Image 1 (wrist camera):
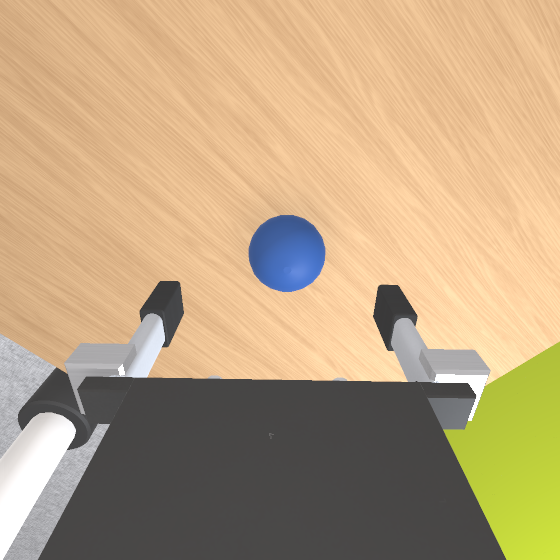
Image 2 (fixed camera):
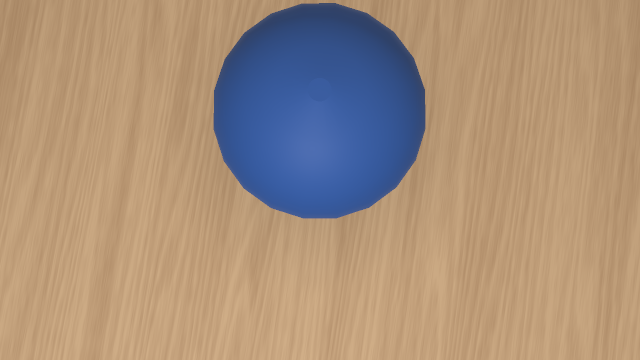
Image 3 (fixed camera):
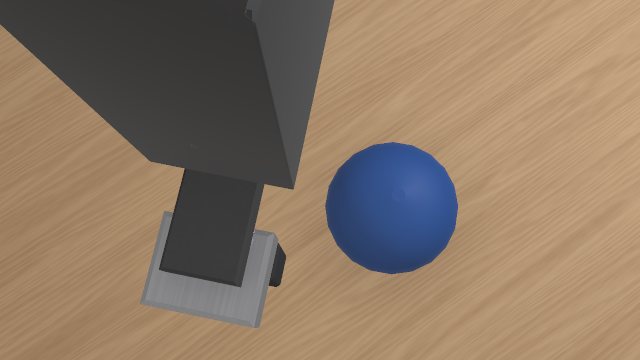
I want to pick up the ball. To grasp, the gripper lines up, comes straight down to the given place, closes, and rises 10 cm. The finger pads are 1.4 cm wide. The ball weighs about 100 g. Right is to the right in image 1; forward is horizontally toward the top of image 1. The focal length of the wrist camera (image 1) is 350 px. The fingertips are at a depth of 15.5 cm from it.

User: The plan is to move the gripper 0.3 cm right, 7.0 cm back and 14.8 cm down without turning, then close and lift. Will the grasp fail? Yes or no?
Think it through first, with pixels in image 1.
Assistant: Open fingertips: [236, 283] and [330, 285]
Their height above the table: 4.7 cm
Way in: clear.
The fingers overlap it by 1.7 cm from their tips.
They meet a corner or a slope.
That's too steep for friction to hold.
Answer: Yes
